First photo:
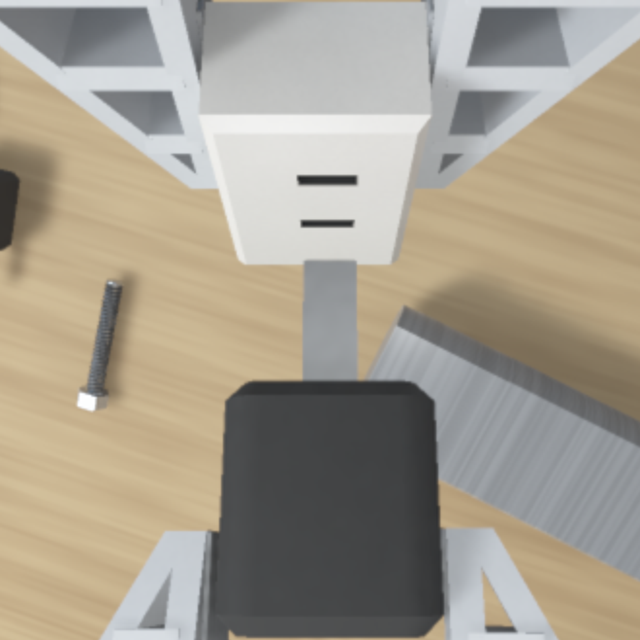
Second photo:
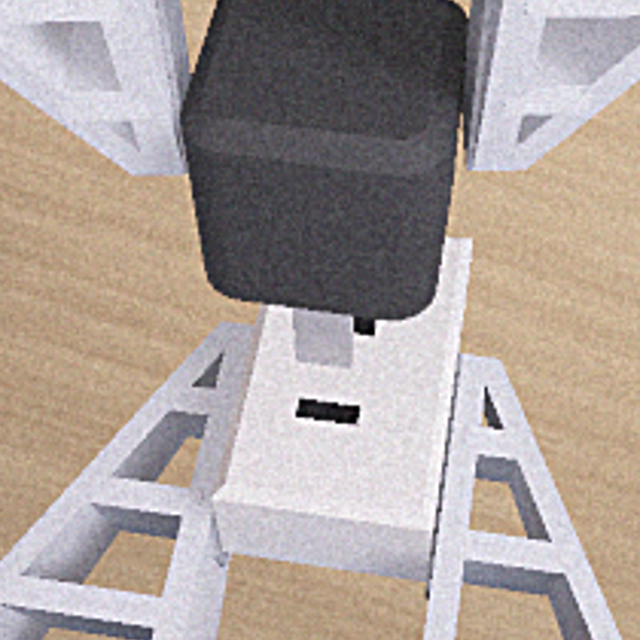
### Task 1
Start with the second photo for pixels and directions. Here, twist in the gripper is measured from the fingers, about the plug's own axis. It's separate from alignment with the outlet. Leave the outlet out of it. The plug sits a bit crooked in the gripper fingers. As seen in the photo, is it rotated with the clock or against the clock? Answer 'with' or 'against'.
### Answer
with
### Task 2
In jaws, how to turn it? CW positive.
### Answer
-10°
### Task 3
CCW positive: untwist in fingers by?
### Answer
+10°
